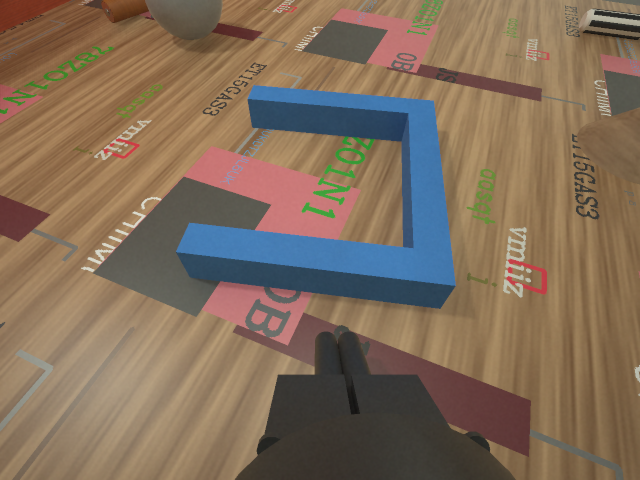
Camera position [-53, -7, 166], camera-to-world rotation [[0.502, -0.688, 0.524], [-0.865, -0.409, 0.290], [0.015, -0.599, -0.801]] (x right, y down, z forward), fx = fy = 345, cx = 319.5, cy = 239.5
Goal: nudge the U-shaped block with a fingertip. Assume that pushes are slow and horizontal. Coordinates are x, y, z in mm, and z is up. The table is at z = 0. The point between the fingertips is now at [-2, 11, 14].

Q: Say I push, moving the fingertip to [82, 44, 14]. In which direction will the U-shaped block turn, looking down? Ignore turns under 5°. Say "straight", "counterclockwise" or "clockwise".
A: straight

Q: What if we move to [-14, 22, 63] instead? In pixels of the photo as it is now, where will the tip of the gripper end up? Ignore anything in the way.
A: [298, 310]
